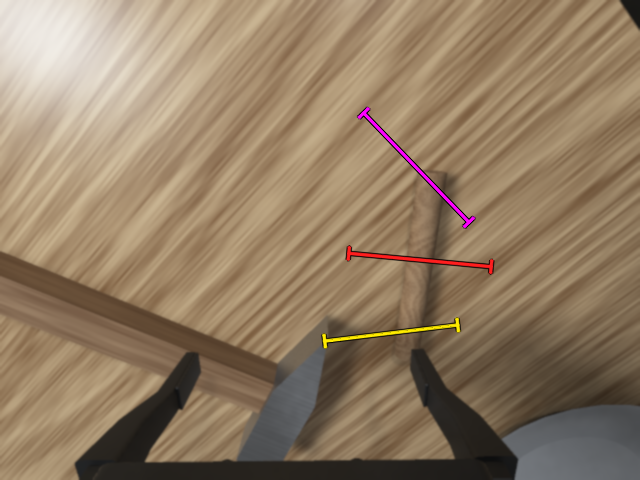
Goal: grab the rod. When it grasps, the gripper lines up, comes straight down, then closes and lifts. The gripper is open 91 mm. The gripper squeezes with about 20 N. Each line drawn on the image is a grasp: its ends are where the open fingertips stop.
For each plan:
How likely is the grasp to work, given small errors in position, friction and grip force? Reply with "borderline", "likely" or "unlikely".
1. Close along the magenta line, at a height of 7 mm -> unlikely
